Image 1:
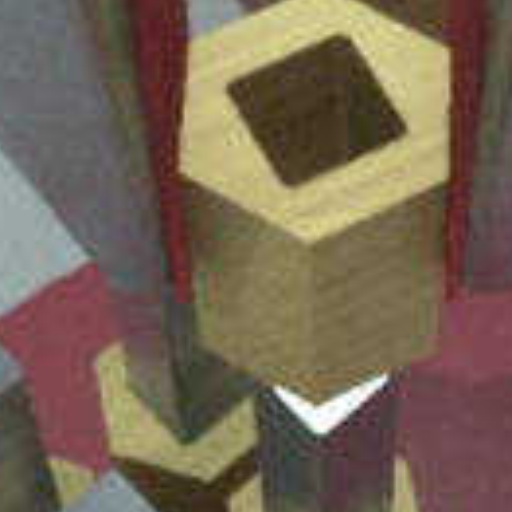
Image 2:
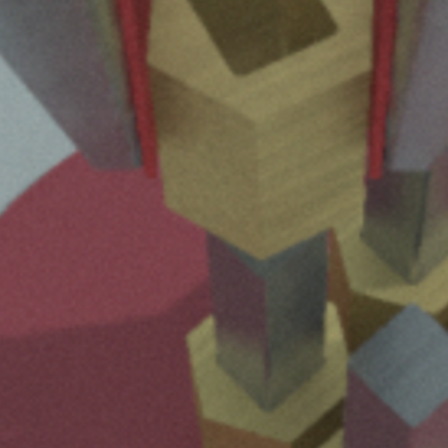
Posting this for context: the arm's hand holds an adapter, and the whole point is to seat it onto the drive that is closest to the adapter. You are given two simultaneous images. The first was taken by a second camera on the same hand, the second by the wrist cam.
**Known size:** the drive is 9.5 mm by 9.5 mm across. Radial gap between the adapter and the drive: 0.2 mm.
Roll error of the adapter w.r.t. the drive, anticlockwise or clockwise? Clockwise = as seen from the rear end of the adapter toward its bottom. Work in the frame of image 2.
clockwise
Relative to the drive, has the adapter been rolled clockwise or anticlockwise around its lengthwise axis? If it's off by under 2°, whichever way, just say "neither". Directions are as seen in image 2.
clockwise
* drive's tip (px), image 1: (323,361)
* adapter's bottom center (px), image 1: (321,290)
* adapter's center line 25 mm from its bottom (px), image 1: (316,122)
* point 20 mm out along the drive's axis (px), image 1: (320,246)
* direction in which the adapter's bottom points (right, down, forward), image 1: [0.00, 0.53, 0.85]
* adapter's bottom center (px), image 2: (265,161)
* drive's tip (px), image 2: (266,221)
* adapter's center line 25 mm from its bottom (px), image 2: (262,22)
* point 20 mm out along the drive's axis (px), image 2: (264,126)
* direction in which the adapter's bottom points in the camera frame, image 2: [0.00, 0.53, 0.85]
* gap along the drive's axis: 12.9 mm
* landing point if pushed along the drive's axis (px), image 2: (267,220)
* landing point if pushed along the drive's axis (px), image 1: (323,362)
